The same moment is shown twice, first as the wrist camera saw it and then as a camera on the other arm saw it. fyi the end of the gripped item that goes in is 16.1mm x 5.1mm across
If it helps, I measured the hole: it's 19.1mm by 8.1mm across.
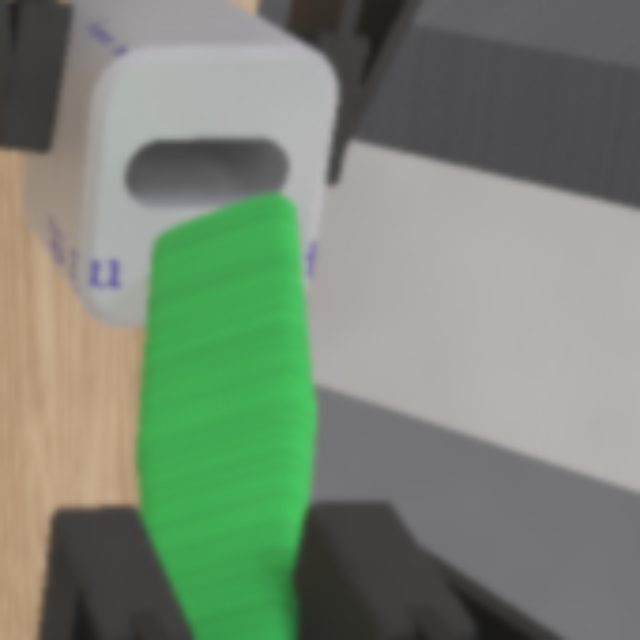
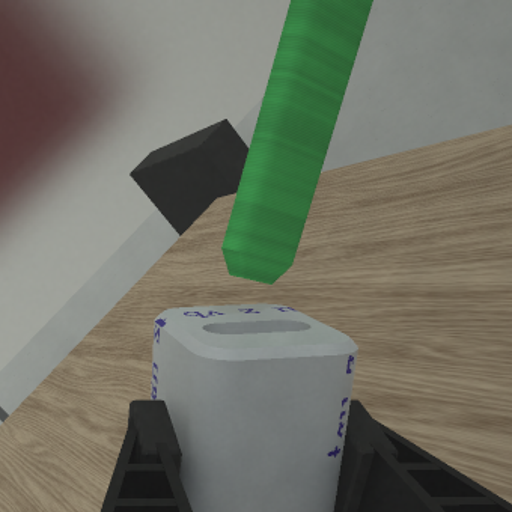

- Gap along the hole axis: 7.5 mm
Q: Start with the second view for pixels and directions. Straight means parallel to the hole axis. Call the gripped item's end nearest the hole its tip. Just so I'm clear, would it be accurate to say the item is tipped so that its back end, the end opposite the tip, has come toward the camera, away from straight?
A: No
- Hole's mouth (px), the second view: (256, 326)
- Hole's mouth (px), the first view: (207, 173)
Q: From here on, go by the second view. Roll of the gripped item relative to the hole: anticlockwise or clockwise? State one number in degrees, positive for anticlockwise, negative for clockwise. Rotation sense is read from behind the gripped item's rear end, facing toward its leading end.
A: +25
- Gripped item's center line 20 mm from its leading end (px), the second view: (285, 161)
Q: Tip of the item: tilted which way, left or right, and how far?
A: 11° to the left
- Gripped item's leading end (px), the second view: (250, 279)
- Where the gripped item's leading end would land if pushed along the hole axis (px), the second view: (246, 322)
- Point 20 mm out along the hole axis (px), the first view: (256, 219)
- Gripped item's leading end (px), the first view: (223, 220)
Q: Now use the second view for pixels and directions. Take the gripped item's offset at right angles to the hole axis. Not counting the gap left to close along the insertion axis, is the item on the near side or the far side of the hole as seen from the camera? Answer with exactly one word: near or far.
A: far
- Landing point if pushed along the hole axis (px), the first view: (206, 203)
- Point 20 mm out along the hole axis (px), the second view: (268, 207)
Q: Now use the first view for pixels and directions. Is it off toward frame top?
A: No
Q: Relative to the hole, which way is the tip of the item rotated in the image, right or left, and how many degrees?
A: Right, 14 degrees
